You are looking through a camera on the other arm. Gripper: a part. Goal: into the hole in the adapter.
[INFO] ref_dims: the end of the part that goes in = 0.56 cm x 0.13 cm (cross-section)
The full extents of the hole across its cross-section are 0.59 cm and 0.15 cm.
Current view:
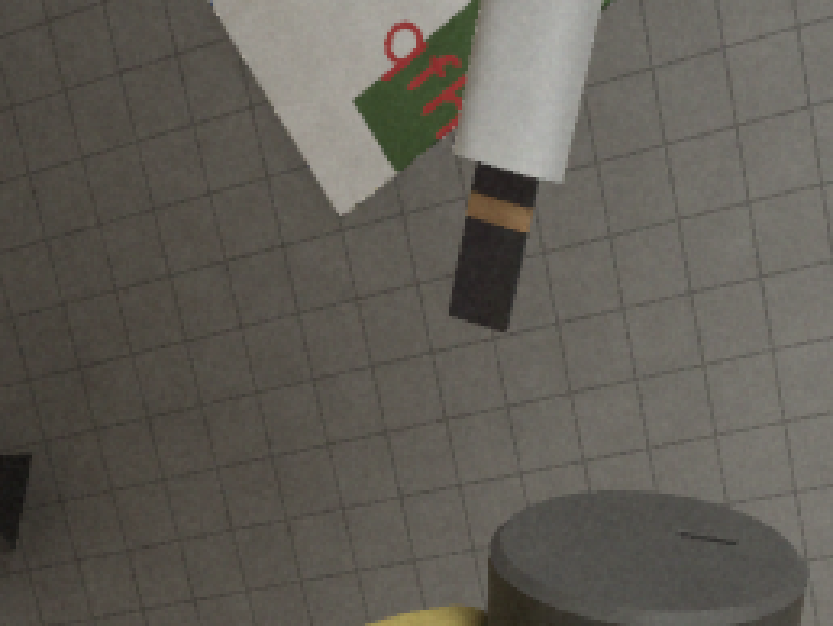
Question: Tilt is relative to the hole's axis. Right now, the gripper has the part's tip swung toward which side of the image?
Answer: Left

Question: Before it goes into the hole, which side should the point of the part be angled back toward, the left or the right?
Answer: It should be angled back toward the right.

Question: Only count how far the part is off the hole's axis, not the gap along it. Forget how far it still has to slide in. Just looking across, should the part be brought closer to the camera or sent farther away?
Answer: closer

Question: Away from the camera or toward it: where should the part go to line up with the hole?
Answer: Toward it

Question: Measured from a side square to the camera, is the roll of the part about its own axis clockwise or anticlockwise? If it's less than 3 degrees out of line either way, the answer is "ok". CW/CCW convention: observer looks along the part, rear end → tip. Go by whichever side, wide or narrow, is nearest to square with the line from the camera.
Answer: clockwise

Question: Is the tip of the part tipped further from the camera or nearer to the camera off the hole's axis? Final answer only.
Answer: nearer

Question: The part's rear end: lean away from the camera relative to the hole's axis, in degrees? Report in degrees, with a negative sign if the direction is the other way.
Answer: 5
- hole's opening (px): (707, 537)
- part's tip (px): (477, 323)
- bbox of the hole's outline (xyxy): [677, 529, 737, 544]
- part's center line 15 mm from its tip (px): (511, 152)
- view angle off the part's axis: 80 degrees
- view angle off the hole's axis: 68 degrees
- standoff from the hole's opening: 0.0187 m
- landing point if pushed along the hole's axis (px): (474, 512)
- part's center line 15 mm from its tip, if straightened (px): (480, 147)
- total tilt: 11 degrees
